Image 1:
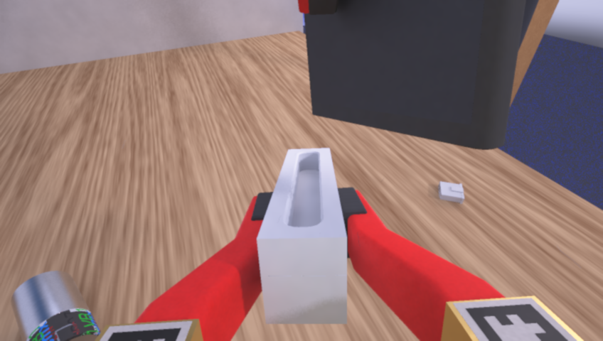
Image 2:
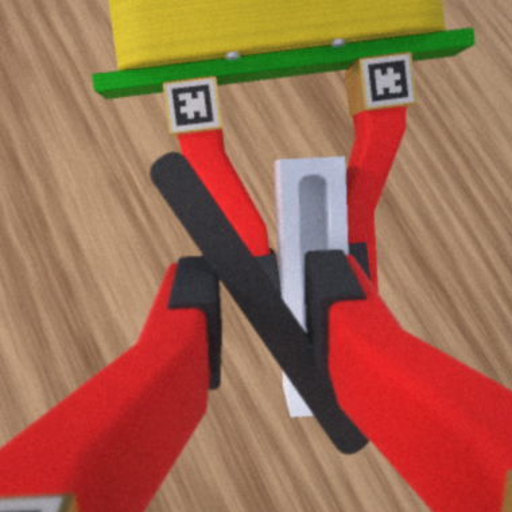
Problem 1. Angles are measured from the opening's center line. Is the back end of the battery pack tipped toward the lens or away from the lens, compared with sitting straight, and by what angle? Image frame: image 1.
Toward the lens, 3°
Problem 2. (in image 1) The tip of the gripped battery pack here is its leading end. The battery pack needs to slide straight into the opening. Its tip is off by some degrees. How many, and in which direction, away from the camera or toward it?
3 degrees, away from the camera.
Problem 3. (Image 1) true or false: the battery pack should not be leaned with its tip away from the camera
true
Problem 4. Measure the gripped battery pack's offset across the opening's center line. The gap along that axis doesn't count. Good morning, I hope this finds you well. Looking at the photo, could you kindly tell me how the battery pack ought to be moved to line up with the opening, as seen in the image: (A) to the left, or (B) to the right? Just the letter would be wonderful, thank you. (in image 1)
A
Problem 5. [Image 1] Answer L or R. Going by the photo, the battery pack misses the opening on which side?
R
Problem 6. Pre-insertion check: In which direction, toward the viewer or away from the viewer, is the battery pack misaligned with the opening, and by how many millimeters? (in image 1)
Toward the viewer, 7.1 mm
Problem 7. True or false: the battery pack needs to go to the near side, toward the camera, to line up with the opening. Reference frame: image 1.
False
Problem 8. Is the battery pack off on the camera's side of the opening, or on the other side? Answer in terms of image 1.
the camera's side
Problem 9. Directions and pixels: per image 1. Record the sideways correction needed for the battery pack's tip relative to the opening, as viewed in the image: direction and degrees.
Left, 2°
